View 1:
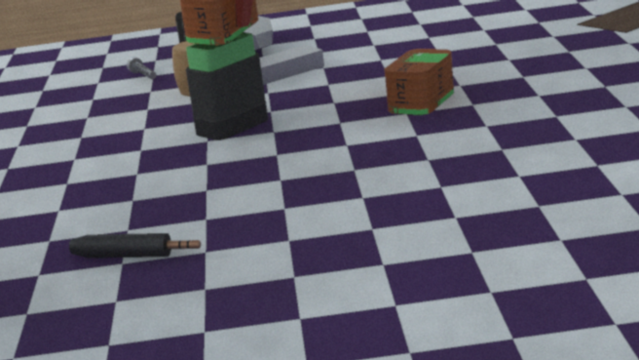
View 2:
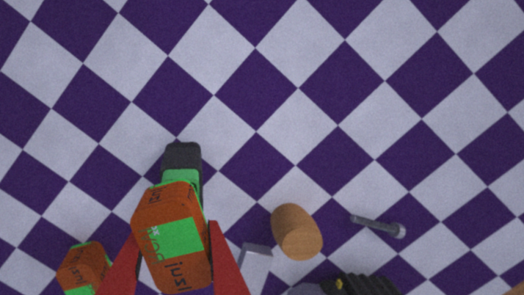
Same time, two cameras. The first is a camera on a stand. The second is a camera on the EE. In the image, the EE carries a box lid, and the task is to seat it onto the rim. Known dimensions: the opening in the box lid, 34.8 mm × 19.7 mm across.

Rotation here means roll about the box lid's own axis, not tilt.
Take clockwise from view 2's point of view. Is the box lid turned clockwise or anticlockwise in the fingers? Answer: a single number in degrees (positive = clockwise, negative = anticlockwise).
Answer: -18

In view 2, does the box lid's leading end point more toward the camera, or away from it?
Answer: Away
